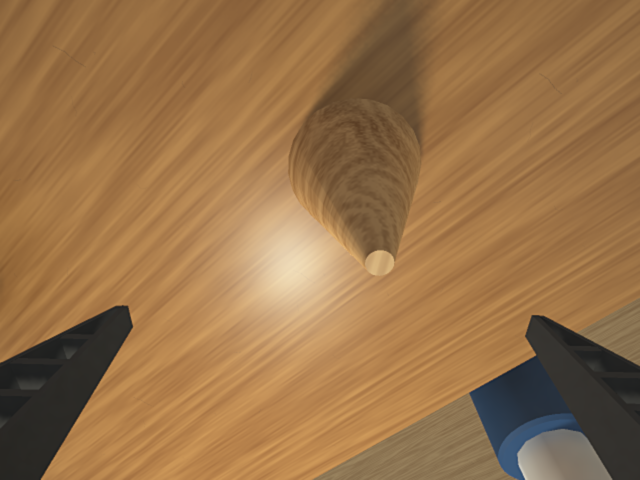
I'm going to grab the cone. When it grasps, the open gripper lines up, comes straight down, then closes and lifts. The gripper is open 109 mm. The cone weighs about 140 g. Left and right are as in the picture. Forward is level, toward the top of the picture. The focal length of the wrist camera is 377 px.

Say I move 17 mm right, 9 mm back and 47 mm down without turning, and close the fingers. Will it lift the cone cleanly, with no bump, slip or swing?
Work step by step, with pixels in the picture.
Open fingertips: [233, 261] and [507, 268]
Their height above the table: 99 mm
Way in: clear.
The fingers overlap it by 8 mm from their tips.
They meet a corner or a slope.
That's too steep for friction to hold.
Answer: No.

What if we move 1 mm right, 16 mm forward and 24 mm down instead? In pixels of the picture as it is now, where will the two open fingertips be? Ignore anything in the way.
[160, 226] and [507, 235]

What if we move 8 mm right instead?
[159, 316] and [557, 325]

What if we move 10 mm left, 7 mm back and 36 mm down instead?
[152, 271] and [448, 278]

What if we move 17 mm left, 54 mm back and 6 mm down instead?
[124, 430] and [434, 438]
